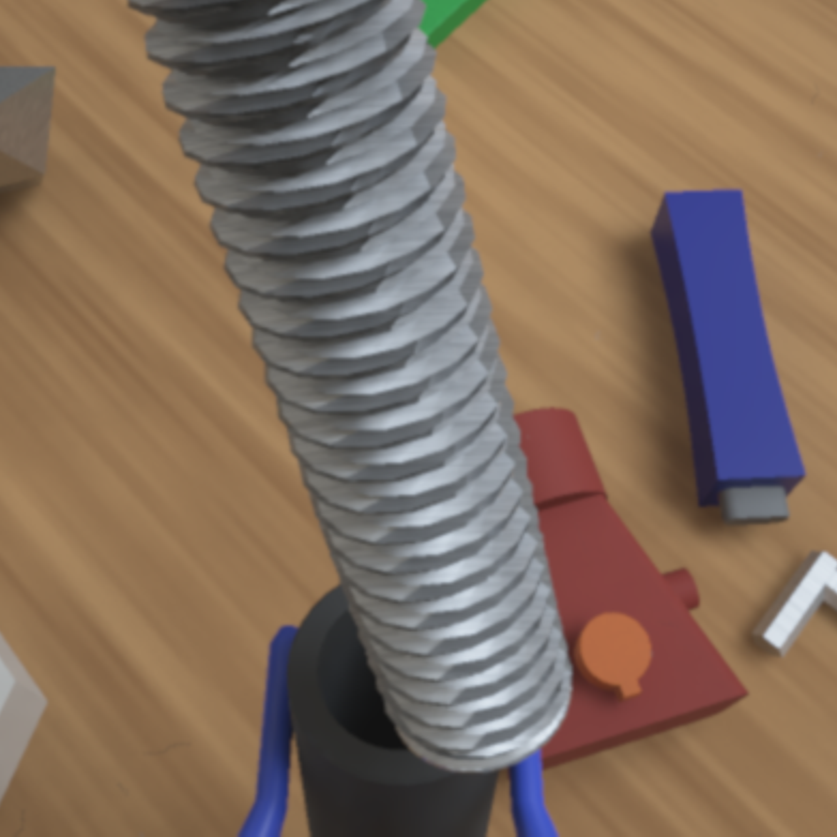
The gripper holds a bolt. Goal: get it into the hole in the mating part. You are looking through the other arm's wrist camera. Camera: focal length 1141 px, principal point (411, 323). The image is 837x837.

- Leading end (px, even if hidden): (481, 695)
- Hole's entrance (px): (401, 666)
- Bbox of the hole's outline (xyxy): [317, 590, 485, 750]
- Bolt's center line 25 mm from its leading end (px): (418, 480)
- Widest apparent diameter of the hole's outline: 169 px
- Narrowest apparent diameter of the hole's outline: 159 px
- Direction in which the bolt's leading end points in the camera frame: [0.22, 0.80, 0.55]
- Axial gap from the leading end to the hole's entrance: 11 mm
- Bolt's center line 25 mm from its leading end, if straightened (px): (504, 541)
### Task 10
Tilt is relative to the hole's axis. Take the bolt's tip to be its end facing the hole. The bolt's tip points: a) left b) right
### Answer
b
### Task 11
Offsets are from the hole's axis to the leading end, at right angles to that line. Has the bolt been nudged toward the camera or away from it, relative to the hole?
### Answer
Toward it
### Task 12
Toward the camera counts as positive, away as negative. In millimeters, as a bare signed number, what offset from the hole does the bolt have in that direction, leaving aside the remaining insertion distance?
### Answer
7
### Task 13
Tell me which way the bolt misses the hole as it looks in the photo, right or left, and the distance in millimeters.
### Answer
Right, 7 millimeters
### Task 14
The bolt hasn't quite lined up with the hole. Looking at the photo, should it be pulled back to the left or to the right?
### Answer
It should be pulled back to the left.
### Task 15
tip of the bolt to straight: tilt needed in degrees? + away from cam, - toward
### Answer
+12°
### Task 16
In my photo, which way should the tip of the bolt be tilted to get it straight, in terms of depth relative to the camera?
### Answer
Away from the camera
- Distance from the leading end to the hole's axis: 10 mm
